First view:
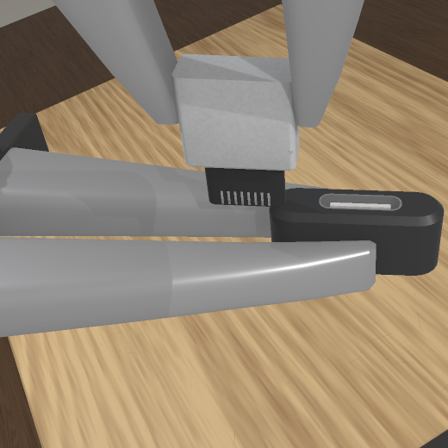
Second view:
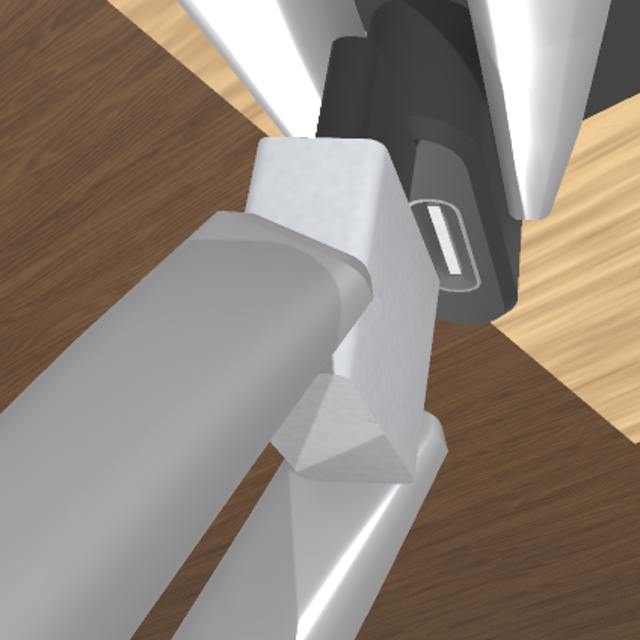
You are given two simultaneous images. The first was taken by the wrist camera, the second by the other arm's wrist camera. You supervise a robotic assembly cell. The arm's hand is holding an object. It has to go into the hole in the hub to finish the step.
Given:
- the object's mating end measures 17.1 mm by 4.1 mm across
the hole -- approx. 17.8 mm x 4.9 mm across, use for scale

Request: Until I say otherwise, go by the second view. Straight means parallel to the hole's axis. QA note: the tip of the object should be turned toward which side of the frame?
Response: Left
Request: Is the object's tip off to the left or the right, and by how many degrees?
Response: The right, 1.8°
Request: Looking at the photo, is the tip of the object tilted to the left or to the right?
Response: To the right.
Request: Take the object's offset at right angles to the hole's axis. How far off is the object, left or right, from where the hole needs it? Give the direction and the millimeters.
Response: 7.8 mm left
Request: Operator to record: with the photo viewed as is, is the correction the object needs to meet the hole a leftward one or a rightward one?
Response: Rightward
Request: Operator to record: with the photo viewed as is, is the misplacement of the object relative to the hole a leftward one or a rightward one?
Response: Leftward
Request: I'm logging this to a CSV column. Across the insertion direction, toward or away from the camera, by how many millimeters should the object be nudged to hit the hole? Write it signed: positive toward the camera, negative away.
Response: -24.0
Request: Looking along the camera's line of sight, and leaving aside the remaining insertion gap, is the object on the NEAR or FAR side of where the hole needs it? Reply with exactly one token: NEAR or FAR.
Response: NEAR
